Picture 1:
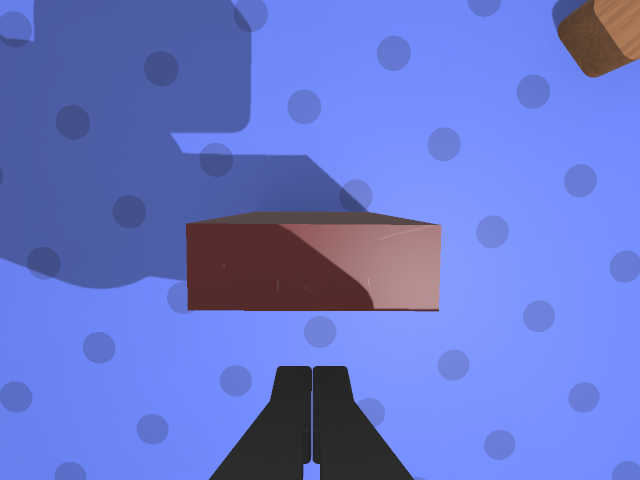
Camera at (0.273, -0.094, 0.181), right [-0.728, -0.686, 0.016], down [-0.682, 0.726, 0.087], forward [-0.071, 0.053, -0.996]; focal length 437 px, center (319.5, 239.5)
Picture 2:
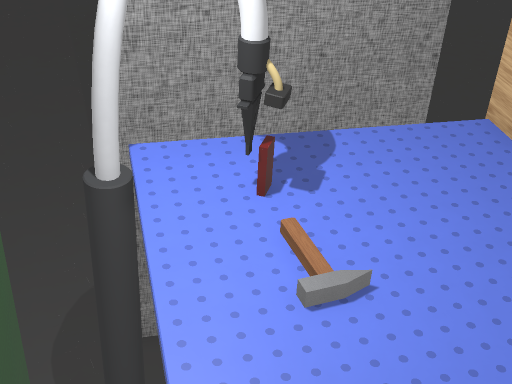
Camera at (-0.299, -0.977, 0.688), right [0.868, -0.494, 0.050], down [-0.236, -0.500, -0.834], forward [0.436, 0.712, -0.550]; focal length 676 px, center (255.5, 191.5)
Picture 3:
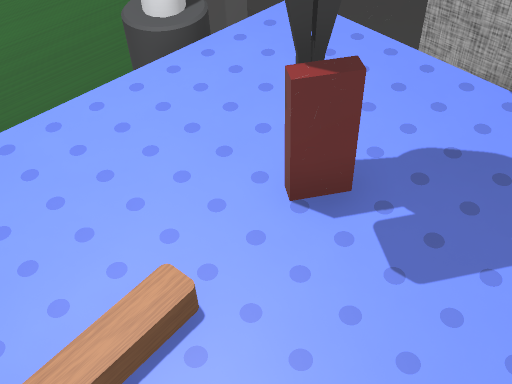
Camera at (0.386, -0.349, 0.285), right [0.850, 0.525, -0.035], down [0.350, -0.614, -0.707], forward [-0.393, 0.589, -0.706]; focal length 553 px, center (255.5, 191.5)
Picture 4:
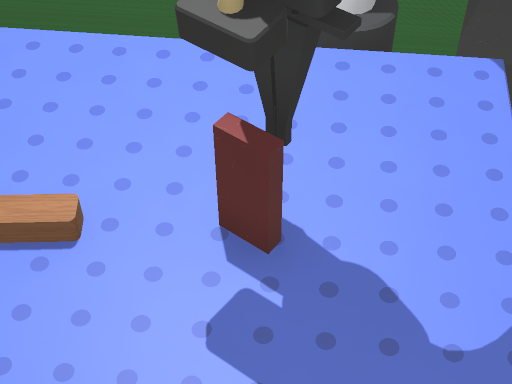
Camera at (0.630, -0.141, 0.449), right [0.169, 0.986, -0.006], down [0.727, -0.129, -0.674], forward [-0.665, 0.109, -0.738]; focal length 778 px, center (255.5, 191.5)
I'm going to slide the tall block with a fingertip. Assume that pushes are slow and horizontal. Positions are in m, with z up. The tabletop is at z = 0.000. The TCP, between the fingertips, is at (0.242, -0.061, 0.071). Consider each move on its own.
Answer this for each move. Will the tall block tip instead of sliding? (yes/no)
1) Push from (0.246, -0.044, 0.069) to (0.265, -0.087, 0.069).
yes
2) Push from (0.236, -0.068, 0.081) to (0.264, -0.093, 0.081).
yes
